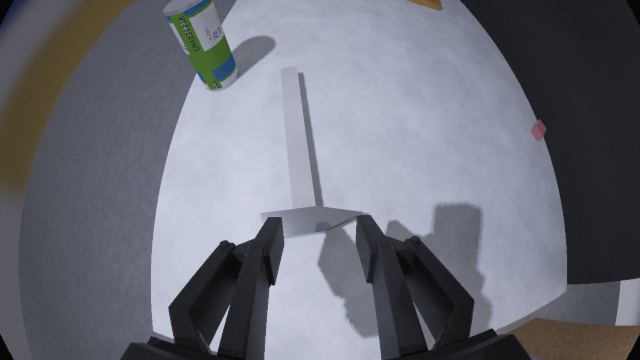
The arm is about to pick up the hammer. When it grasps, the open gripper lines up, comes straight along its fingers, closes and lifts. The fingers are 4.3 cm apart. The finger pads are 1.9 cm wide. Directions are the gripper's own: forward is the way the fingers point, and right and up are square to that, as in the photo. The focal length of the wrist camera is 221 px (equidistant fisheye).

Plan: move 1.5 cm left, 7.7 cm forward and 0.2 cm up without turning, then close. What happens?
It's held firmly, and lifts cleanly.

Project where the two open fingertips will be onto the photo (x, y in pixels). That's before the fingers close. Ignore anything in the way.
(278, 188) and (325, 187)

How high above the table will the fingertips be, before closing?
1.7 cm
